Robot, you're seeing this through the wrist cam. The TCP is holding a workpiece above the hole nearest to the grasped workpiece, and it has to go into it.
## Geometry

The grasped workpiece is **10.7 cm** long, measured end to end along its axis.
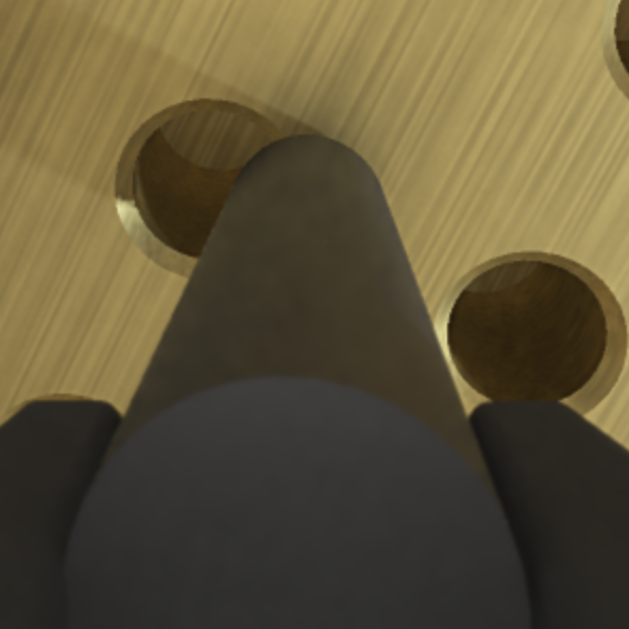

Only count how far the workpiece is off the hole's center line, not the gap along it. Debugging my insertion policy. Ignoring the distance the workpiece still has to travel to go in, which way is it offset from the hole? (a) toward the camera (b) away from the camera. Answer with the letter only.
b
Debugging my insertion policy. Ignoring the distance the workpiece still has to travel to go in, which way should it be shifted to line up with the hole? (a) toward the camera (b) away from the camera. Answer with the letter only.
a
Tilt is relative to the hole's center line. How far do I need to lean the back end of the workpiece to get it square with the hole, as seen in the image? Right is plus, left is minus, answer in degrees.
2°
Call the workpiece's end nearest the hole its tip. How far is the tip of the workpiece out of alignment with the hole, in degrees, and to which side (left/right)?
2 degrees, right
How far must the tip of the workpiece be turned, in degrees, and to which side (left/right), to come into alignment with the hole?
2 degrees, left
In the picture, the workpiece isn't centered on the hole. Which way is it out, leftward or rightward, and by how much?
Rightward, 12 mm
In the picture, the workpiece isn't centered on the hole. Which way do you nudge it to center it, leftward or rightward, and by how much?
Leftward, 12 mm
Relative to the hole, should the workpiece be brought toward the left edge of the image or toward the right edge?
It should be brought toward the left edge.
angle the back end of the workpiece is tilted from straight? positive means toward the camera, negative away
+12°
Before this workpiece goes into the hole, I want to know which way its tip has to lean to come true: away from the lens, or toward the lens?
Toward the lens
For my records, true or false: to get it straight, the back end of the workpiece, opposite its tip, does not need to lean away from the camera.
False
